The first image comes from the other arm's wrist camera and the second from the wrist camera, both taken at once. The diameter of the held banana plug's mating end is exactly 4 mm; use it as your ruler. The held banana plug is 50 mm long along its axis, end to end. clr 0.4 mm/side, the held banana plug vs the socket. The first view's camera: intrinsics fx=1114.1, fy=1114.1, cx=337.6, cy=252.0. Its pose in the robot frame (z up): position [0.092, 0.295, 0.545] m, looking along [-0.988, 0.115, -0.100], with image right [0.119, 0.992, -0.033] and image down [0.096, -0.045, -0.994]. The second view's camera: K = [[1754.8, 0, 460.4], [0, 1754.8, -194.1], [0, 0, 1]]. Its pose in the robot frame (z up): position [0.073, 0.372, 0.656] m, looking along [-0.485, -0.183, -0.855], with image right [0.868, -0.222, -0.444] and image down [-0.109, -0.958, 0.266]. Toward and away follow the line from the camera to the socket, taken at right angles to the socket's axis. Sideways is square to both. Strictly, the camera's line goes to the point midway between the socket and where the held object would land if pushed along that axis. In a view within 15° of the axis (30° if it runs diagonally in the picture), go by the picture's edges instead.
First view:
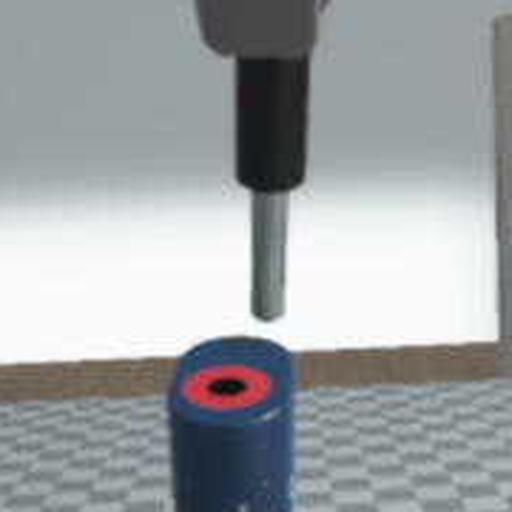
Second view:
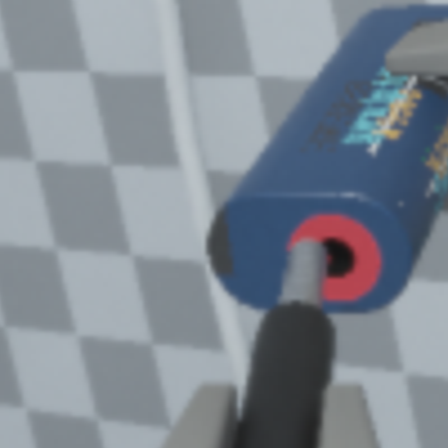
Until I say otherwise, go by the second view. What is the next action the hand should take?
Swing the held banana plug's back end 9° left and 10° away from the camera, pivoting on its tip. Shift the held banana plug 2.4 mm right and 4.2 mm away from the camera. Then slide it straight in.
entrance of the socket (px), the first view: (226, 387)
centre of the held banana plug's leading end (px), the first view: (267, 316)
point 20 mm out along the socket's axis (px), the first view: (220, 221)
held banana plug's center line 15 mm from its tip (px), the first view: (269, 200)
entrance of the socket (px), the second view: (334, 257)
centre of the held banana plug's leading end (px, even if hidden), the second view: (308, 256)
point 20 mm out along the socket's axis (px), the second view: (278, 358)
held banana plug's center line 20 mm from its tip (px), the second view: (294, 349)
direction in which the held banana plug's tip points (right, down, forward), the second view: [-0.02, -0.16, 0.99]
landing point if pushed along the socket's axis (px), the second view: (332, 215)
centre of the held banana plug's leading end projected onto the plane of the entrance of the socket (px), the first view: (269, 389)
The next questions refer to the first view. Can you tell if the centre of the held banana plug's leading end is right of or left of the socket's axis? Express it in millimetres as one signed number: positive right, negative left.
4.8
